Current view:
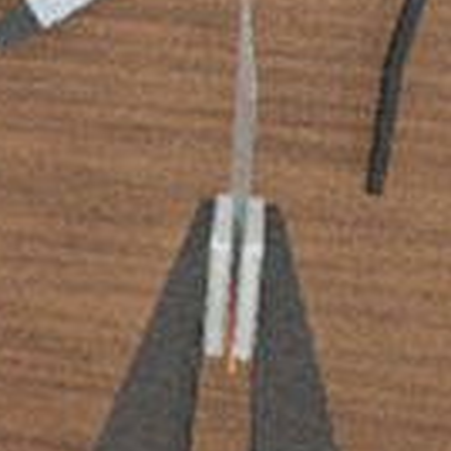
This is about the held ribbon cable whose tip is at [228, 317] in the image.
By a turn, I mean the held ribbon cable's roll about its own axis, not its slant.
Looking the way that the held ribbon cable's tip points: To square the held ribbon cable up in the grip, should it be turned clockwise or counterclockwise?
Clockwise
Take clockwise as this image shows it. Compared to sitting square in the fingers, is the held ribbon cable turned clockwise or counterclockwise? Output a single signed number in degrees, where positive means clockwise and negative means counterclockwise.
-6
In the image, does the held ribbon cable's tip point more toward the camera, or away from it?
Away
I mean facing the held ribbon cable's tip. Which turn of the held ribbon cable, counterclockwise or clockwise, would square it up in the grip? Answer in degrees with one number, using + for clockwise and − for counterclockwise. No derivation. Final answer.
-6
